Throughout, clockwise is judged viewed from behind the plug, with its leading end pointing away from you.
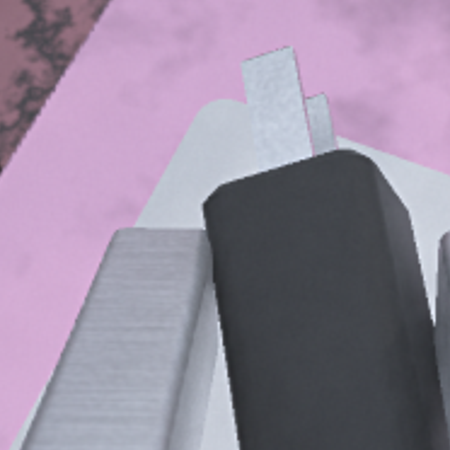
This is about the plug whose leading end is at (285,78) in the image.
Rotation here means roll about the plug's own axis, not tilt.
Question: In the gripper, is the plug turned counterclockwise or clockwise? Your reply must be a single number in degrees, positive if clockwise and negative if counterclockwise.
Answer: -18
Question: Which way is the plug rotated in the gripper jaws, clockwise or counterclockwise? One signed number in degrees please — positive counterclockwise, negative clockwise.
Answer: 18
